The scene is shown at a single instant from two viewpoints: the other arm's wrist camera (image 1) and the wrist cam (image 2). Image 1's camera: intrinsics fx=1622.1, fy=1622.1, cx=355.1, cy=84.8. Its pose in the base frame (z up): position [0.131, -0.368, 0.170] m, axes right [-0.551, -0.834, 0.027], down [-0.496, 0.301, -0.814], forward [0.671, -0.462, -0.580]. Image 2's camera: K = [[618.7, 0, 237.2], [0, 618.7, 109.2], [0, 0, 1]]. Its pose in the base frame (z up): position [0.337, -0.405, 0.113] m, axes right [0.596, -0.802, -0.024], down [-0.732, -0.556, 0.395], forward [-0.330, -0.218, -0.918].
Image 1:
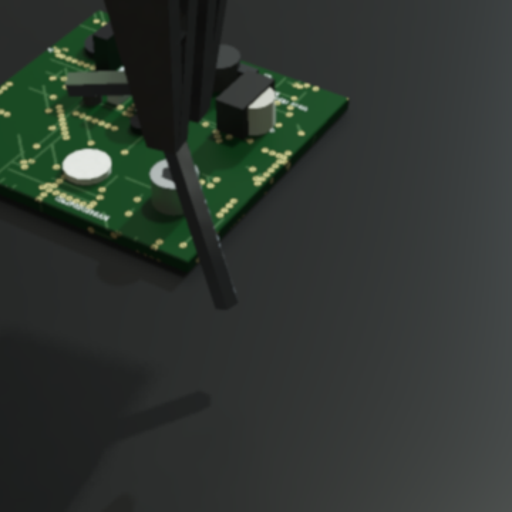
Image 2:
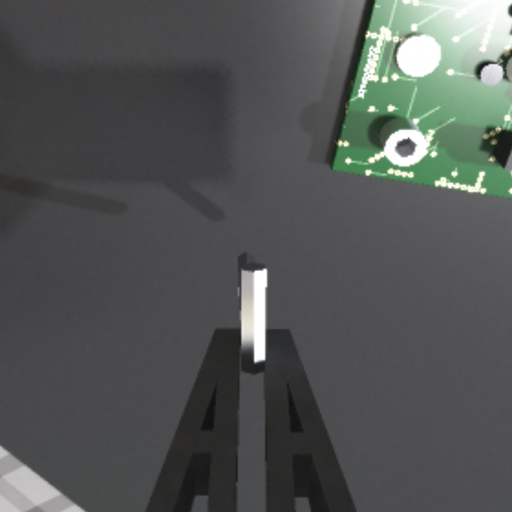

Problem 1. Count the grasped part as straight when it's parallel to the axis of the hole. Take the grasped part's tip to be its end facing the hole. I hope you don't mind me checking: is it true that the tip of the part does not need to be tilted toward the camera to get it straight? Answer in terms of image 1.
Yes

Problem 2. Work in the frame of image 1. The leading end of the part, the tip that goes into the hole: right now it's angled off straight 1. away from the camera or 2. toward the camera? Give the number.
2

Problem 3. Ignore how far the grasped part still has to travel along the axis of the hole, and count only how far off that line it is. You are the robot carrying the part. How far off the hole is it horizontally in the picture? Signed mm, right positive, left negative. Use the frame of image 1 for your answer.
+7.0 mm

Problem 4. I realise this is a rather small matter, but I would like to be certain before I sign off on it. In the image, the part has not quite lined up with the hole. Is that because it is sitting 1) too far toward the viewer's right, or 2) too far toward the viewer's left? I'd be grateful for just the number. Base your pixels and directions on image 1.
1
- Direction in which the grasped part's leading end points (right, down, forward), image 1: [0.23, 0.86, 0.45]
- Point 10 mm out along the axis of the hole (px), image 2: (418, 174)
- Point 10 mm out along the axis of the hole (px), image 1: (171, 122)

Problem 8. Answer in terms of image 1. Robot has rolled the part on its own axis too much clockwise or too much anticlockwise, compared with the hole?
anticlockwise

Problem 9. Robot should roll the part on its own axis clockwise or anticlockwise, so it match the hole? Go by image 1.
clockwise

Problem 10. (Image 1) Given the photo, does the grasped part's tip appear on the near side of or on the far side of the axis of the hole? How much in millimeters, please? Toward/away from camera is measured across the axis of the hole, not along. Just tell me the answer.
36.4 mm to the near side

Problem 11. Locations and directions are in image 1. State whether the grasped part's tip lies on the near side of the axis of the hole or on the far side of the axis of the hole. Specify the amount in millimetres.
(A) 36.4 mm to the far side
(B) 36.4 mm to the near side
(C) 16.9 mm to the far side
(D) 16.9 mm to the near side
B
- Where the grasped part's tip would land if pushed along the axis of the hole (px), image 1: (227, 331)
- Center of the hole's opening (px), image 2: (405, 147)
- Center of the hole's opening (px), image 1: (174, 173)
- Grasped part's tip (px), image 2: (246, 260)
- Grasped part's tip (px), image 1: (226, 303)
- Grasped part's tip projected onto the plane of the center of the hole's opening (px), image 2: (246, 244)
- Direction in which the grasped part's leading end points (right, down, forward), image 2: [-0.01, -0.12, 0.99]
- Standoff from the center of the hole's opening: 5.4 mm

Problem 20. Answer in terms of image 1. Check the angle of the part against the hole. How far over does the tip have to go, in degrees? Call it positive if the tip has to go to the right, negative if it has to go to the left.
-14°

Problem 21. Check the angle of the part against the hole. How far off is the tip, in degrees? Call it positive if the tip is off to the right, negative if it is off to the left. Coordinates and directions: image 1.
+14°

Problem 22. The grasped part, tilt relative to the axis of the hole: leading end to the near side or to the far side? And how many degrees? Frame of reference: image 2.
16° to the far side

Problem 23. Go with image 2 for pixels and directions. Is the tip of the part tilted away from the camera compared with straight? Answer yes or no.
yes
